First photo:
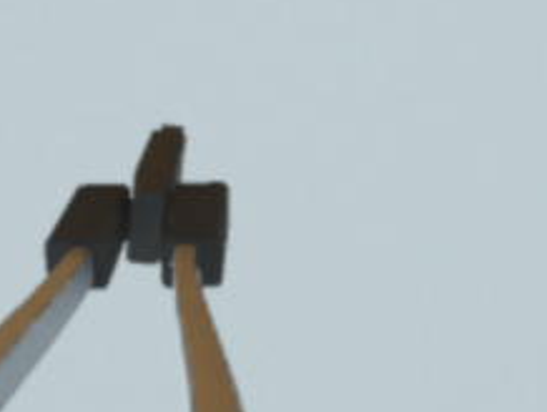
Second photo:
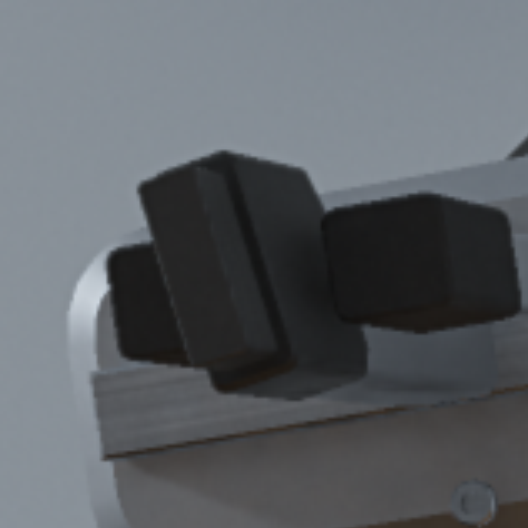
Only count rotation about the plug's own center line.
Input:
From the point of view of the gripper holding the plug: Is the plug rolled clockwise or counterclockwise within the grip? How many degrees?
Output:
9 degrees clockwise
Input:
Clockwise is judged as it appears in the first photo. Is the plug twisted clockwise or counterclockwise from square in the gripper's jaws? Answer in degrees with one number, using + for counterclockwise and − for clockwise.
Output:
-9
